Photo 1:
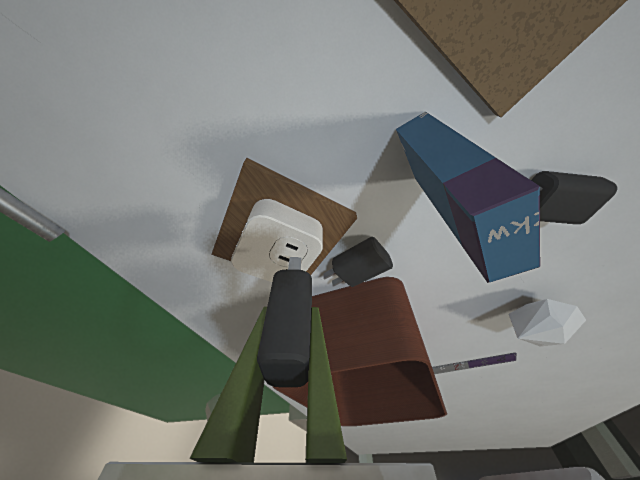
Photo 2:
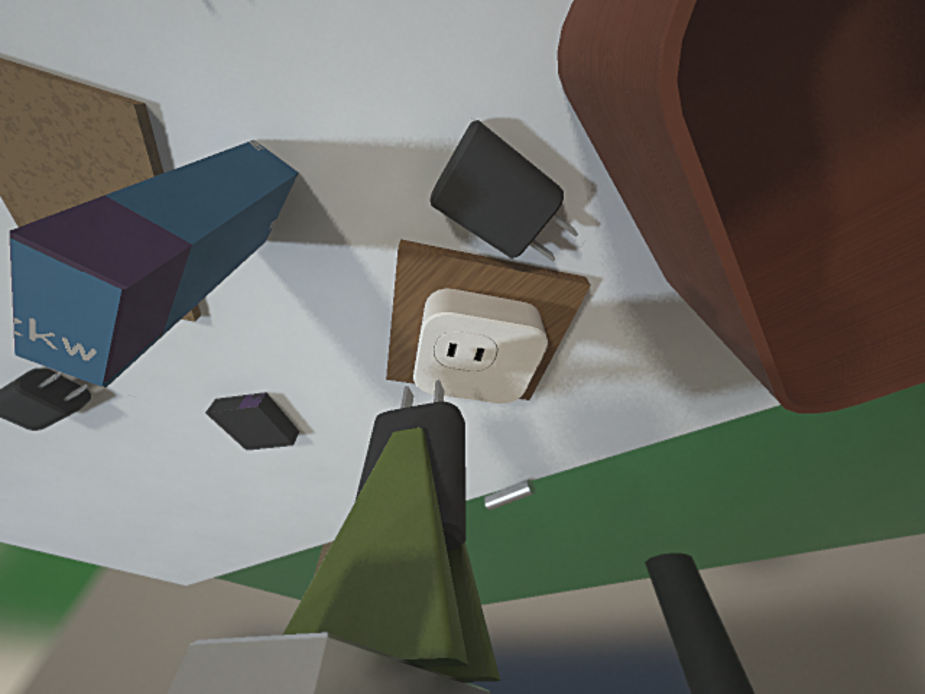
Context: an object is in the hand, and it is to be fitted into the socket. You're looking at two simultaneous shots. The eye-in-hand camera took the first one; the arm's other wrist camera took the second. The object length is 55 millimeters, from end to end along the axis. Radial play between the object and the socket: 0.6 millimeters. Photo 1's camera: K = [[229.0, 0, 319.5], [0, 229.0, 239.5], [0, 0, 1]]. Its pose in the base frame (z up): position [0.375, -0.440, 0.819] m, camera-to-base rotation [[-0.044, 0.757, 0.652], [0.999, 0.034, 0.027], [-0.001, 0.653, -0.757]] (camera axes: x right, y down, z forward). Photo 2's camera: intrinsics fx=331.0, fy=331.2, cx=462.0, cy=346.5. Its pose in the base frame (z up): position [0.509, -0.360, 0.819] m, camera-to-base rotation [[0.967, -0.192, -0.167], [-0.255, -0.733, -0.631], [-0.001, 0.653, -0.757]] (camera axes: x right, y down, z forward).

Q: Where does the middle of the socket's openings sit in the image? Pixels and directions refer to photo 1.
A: (288, 252)
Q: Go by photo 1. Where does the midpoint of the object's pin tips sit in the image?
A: (296, 265)
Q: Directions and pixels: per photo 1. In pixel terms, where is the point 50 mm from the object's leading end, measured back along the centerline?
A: (286, 359)
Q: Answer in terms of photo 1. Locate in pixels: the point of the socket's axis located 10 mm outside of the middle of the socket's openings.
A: (286, 263)
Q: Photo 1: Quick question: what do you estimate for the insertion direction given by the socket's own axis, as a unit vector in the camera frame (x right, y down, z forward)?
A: [0.00, -0.65, 0.76]
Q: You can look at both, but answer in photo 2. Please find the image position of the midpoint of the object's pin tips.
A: (424, 387)
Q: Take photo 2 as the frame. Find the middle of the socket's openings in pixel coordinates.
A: (465, 352)
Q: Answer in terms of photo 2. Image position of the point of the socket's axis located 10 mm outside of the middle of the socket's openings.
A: (465, 367)
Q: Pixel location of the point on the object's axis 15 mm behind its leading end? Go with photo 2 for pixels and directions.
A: (420, 419)
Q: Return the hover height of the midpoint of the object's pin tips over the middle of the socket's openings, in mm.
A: 25.1 mm
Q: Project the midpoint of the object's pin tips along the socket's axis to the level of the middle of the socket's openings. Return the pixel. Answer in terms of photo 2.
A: (429, 345)
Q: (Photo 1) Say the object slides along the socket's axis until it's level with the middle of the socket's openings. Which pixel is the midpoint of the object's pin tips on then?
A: (299, 236)
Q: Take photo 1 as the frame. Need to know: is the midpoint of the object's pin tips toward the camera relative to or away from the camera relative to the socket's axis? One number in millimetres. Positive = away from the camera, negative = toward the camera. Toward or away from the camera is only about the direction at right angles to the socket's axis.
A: -15.6
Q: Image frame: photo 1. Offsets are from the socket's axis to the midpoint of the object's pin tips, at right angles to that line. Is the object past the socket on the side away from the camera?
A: No
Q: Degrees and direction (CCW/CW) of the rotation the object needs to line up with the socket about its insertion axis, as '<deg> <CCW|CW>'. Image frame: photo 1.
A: 28 CW
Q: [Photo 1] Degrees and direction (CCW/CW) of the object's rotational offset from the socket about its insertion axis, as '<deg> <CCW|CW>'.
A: 28 CCW
